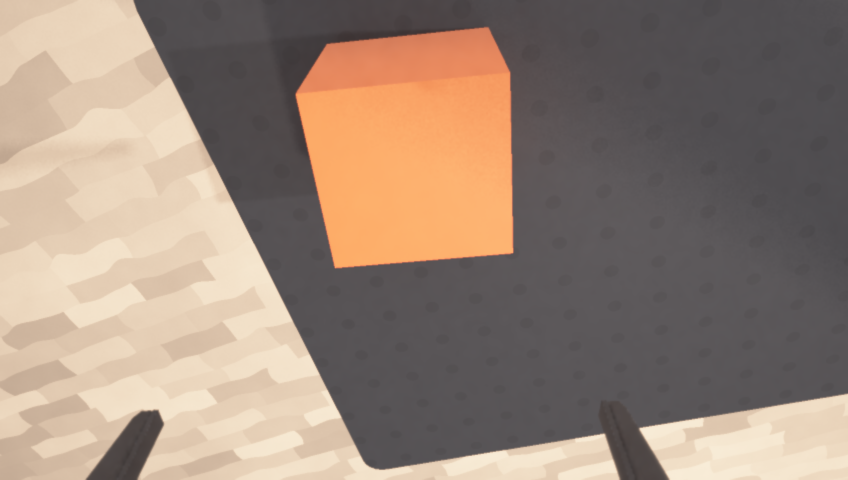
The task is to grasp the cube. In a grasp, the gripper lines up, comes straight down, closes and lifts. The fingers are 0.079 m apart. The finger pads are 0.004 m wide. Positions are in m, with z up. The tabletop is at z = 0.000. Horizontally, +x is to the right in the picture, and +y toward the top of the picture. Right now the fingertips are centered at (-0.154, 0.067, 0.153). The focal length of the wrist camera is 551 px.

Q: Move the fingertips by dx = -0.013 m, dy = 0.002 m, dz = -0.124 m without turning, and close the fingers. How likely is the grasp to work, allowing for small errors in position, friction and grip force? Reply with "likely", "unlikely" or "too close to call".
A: unlikely
